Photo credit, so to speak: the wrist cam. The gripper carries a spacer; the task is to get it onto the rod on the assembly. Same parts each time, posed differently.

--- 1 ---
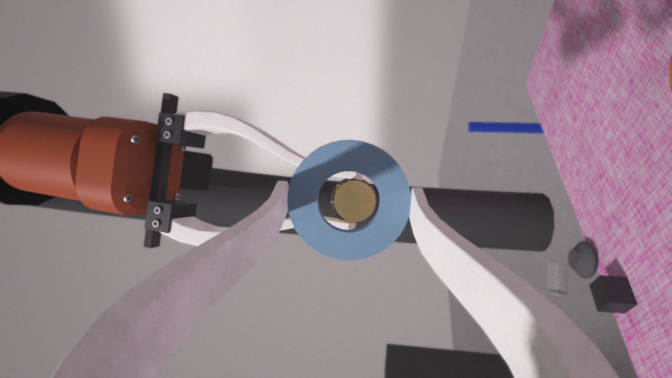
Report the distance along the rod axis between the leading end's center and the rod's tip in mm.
Unclear when looking along the axis: roughly 28 to 49 mm. A side view would help.

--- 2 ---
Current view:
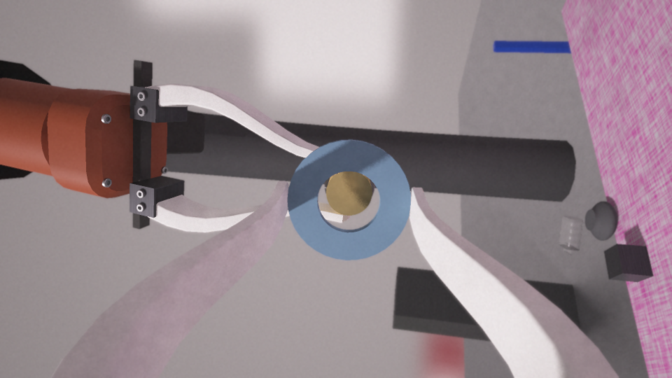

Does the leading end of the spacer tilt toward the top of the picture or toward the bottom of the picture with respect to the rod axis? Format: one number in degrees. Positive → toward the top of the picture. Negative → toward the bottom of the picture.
0

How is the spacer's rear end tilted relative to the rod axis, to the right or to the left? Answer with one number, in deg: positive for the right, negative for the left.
0

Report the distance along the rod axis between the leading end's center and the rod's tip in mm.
Unclear when looking along the axis: roughly 9 to 28 mm. A side view would help.

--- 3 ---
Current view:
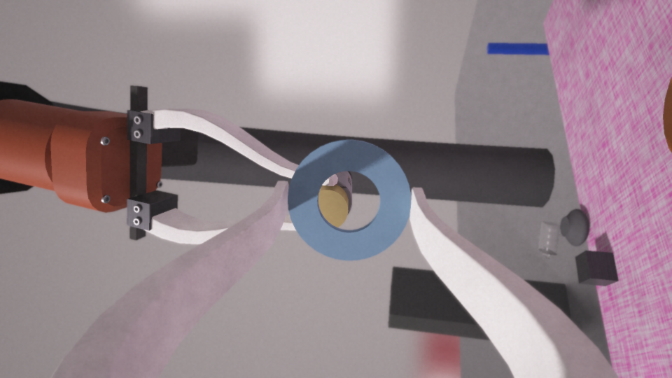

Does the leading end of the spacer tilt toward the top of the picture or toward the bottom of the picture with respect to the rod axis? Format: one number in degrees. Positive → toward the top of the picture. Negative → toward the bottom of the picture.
-1

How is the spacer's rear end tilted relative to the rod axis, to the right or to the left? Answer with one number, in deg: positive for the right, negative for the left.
-2
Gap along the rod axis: 28.6 mm

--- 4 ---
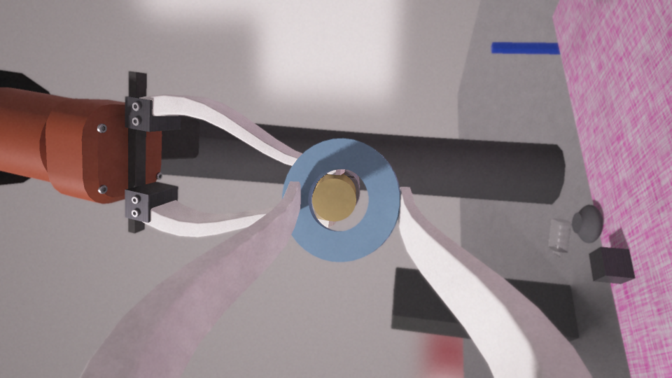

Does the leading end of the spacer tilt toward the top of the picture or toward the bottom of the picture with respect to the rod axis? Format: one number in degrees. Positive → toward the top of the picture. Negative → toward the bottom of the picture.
-16

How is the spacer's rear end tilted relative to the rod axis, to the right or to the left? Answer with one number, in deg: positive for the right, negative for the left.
-16

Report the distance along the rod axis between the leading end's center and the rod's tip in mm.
Unclear when looking along the axis: roughly 16 to 36 mm. A side view would help.

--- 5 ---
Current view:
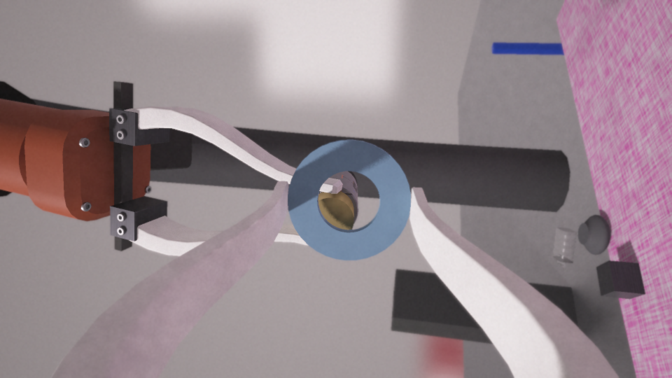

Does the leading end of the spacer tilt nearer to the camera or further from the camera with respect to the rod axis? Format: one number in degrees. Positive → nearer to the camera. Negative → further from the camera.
-1

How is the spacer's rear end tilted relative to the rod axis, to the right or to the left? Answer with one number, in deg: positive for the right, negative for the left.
-1
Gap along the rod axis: 6.8 mm

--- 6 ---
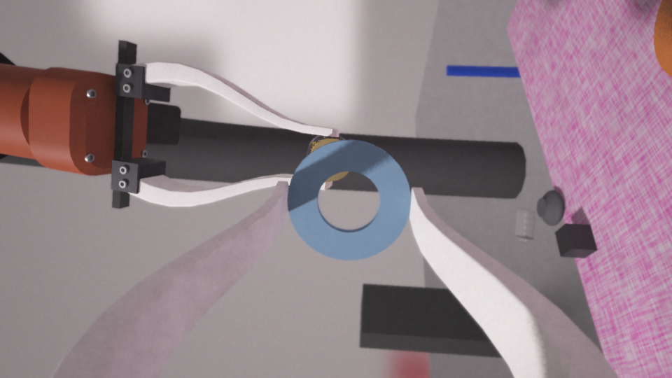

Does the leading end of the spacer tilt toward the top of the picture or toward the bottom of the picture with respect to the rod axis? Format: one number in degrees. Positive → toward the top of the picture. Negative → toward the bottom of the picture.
4

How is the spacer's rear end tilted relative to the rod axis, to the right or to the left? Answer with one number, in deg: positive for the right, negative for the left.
-6

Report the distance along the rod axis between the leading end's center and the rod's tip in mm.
Unclear when looking along the axis: roughly 26 to 46 mm. A side view would help.

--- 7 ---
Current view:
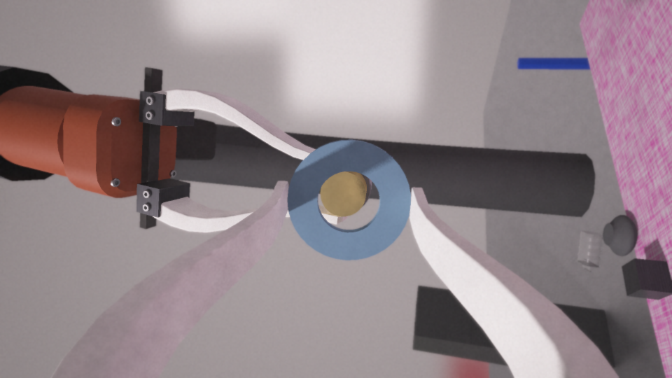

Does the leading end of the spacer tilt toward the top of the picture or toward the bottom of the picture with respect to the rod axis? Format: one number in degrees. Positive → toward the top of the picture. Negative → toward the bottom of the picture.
3

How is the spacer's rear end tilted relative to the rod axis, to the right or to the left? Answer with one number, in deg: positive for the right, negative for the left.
4

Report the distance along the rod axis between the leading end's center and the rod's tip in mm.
Unclear when looking along the axis: roughly 10 to 29 mm. A side view would help.

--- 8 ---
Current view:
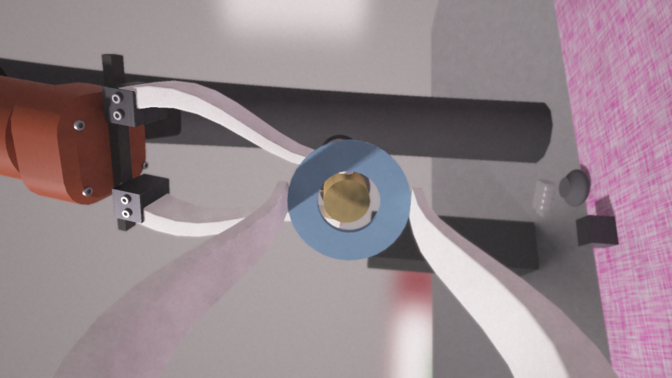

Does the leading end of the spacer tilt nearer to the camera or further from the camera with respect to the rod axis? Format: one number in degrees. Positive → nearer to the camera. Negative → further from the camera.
-10

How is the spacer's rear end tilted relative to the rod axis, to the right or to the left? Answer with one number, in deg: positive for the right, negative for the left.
-3
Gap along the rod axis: 10.3 mm
